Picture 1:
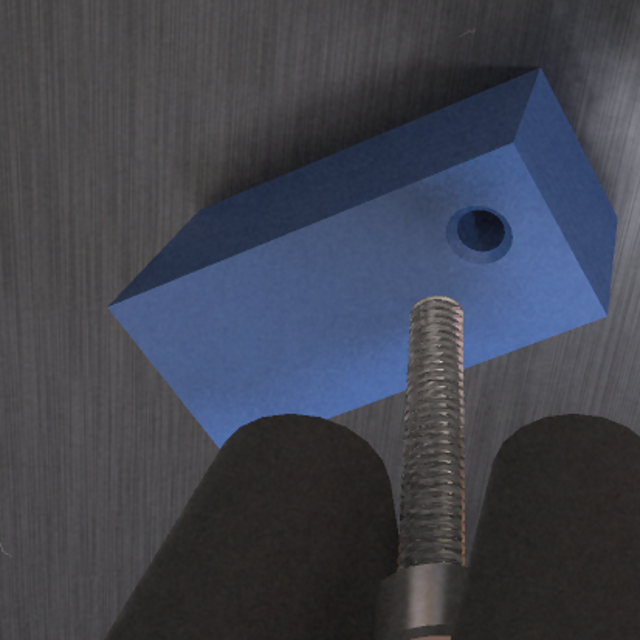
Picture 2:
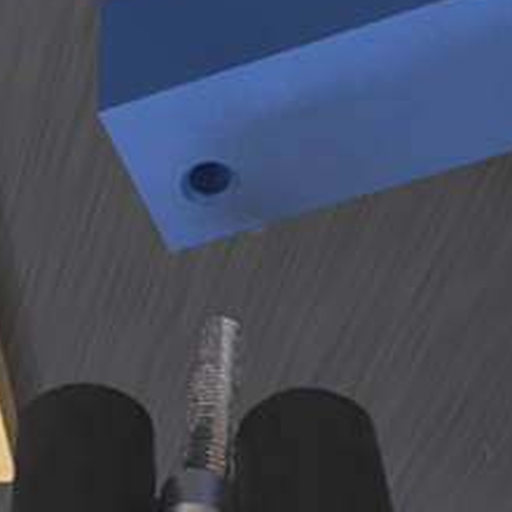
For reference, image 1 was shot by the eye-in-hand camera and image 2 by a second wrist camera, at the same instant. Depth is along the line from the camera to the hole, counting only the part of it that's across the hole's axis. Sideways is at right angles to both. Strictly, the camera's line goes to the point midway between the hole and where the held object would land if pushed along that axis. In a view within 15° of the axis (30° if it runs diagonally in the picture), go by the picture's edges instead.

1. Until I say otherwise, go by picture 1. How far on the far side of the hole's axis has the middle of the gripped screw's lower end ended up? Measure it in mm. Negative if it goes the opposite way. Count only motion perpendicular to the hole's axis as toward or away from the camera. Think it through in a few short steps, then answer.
Picture 1: tip at [436, 311], hole at [479, 235]
Picture 2: tip at [222, 335], hole at [210, 184]
Let g be the gap along the axis, d the offset away from picture 1's camera, and s the offset to the right in picture 1
s ≈ -1.3 mm
In picture 1 it looks 8.0 mm out along the axis: 0.52 g + 0.86 d + 0.01 s = 8.0
In picture 2 it looks 16.2 mm out along the axis: 0.67 g - 0.64 d - 0.37 s = 16.2
Solving: g = 20.5 mm, d = -3.1 mm
So: -3.1
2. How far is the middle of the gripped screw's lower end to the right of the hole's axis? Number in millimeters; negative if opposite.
-1.3
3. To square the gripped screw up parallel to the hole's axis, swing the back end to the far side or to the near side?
near side
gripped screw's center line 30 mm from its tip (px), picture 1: [429, 634]
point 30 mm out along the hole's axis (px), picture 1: [416, 405]
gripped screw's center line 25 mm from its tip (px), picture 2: [202, 493]
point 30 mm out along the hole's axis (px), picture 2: [231, 387]
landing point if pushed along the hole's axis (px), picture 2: [209, 204]
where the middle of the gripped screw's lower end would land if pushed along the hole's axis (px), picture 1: [476, 209]
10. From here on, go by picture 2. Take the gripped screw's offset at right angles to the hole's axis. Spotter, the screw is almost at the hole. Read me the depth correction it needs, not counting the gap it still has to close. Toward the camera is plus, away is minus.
+3.3 mm
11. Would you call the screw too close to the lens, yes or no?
No
